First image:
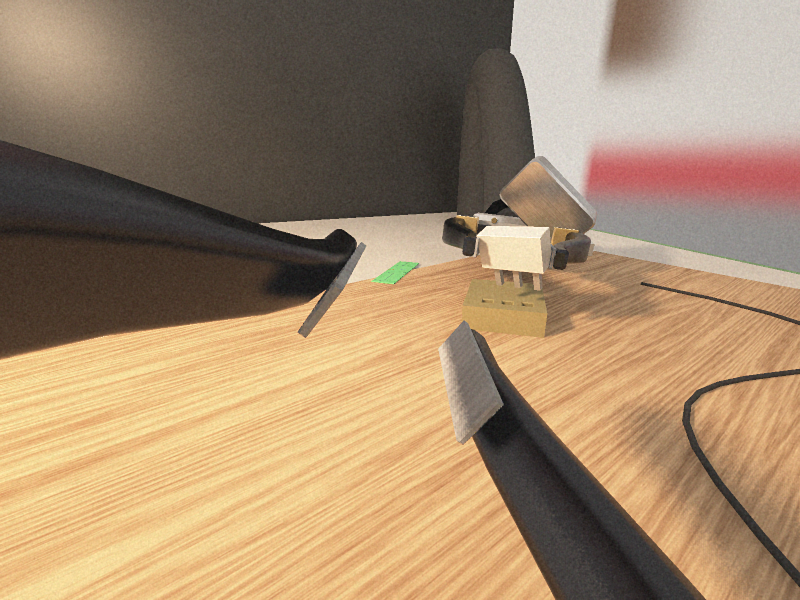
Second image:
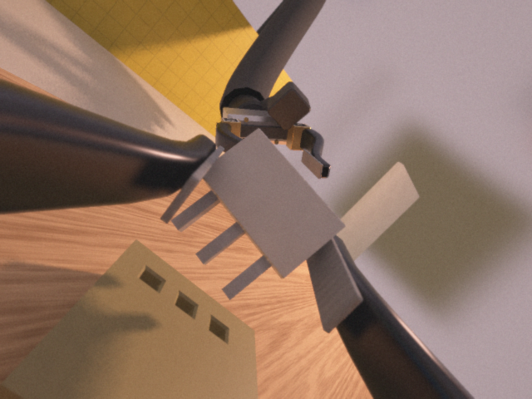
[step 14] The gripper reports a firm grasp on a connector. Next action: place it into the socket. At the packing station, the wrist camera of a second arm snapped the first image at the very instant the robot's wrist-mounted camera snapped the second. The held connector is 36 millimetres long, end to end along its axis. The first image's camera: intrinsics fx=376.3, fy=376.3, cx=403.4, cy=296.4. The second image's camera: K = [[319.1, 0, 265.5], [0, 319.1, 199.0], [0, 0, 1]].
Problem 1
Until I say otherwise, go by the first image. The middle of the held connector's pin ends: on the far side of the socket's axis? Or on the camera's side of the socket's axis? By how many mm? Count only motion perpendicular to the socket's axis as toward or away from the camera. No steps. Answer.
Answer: Camera's side, 2 mm
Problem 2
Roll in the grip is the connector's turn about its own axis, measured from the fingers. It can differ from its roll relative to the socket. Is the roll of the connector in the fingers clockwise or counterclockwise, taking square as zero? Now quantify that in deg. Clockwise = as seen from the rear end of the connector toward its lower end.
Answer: Clockwise, 21°
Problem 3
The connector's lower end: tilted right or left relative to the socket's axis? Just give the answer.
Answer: Right
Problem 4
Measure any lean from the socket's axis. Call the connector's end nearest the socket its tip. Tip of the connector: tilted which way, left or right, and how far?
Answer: 11° to the right
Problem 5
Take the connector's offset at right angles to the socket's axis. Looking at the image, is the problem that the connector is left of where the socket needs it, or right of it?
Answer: It's right of it.
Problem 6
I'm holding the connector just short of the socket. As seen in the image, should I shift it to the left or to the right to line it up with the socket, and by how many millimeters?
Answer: To the left, 6 mm
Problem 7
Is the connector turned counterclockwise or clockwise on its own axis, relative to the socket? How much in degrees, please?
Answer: Clockwise, 24°
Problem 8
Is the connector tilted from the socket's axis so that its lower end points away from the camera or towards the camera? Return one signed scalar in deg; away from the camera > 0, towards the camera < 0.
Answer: 14
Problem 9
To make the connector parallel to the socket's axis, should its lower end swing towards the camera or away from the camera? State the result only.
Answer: Towards
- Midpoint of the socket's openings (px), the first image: (507, 302)
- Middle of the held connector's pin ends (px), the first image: (518, 286)
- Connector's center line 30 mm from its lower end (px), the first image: (512, 240)
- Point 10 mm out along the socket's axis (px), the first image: (509, 287)
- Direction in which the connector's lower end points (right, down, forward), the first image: [0.26, 0.83, 0.49]
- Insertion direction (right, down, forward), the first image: [0.01, 0.94, 0.35]
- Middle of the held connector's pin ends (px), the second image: (200, 259)
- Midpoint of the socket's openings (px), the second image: (186, 304)
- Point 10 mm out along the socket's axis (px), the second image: (210, 279)
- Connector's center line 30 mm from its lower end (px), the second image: (283, 194)
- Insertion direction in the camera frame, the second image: [-0.68, 0.72, 0.12]
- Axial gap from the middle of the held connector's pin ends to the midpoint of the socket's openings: 12 mm
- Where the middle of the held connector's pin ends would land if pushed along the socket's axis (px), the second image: (172, 288)
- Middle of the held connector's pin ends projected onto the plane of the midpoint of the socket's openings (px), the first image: (516, 304)
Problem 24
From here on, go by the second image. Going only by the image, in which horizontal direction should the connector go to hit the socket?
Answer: Rightward
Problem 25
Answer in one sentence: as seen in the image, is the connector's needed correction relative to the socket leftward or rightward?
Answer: Its needed correction is rightward.
